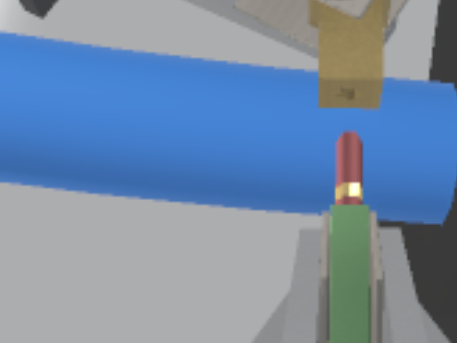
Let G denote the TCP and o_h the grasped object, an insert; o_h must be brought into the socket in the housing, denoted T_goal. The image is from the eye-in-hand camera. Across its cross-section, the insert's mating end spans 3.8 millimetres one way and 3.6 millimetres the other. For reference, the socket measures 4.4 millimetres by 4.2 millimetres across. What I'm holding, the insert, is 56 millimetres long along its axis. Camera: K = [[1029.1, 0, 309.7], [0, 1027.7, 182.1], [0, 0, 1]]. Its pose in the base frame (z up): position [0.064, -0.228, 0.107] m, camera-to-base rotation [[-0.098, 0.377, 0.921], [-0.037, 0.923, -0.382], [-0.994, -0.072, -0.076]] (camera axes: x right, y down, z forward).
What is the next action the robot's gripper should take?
It's lined up and straight, so slide it straight in.

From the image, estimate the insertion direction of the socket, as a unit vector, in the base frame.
[0.00, -1.00, 0.02]

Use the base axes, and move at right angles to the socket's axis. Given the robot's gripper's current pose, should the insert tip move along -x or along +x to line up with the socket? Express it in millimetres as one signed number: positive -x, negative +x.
0

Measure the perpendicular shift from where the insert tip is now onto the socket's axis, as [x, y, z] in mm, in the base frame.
[0.0, 0.0, 0.0]

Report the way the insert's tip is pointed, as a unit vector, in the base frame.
[0.00, -1.00, 0.02]

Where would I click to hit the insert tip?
[349, 133]

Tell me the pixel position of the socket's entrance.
[349, 93]

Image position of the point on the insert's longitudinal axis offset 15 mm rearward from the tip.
[349, 233]

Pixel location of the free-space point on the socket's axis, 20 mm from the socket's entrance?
[349, 224]

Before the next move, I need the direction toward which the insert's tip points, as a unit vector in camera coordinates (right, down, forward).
[0.02, -0.93, 0.38]

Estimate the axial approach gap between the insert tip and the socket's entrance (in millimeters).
6

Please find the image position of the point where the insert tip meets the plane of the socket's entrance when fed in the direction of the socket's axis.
[349, 93]
